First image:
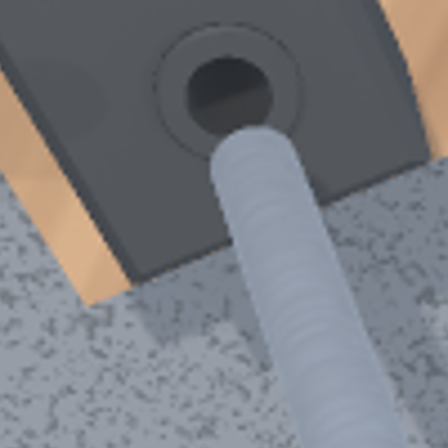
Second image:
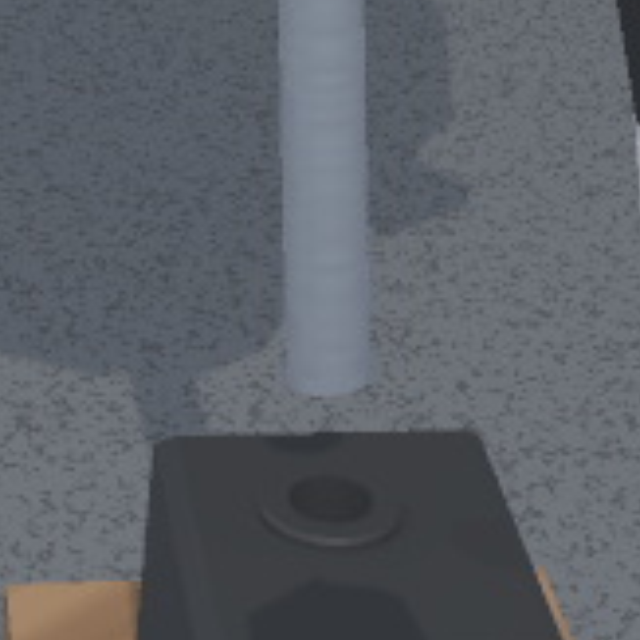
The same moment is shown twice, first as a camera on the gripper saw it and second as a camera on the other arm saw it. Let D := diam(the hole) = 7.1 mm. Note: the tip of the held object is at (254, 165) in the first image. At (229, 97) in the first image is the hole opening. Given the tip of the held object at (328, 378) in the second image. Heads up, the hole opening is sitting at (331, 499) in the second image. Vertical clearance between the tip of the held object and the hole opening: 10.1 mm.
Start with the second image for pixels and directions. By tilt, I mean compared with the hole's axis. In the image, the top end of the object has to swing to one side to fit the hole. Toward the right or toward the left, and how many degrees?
Toward the right, 7°

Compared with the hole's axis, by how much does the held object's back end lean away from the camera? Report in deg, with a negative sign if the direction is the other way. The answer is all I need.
+6

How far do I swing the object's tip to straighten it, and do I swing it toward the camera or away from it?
6°, away from the camera

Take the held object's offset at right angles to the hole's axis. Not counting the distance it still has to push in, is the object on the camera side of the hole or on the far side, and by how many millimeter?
On the far side, 1.2 mm.

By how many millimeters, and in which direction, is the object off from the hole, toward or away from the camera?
1.2 mm away from the camera
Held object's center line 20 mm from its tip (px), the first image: (307, 314)
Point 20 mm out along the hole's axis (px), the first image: (240, 217)
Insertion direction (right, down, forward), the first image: [-0.16, -0.63, 0.76]
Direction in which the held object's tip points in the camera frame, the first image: [-0.29, -0.67, 0.68]
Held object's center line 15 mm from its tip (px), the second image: (324, 201)
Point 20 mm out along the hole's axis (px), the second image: (354, 276)
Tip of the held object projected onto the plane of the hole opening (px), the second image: (316, 489)
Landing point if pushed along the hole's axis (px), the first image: (247, 108)

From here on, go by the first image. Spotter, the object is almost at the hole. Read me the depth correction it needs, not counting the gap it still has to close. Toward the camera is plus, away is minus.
+1.0 mm

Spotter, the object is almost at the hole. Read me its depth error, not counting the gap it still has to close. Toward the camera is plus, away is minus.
-1.0 mm

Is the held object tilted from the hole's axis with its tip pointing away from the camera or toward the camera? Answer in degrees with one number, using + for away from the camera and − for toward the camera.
-5

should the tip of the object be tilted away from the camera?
yes
